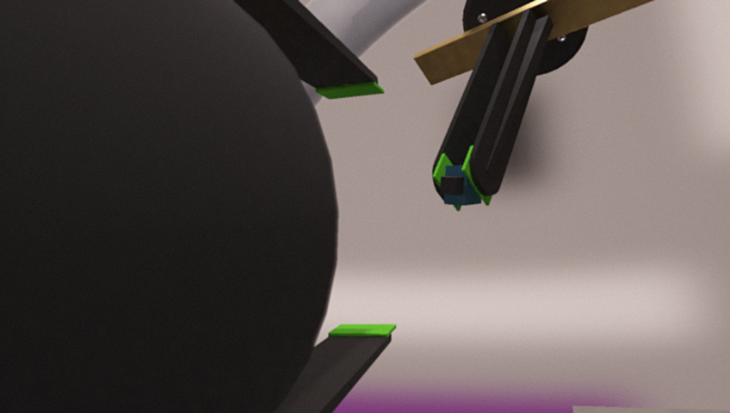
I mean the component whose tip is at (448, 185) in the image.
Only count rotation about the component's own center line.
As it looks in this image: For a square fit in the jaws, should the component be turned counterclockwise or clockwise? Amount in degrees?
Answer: Counterclockwise, 14°

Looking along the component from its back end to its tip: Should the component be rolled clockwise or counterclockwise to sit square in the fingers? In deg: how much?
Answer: Clockwise, 14°
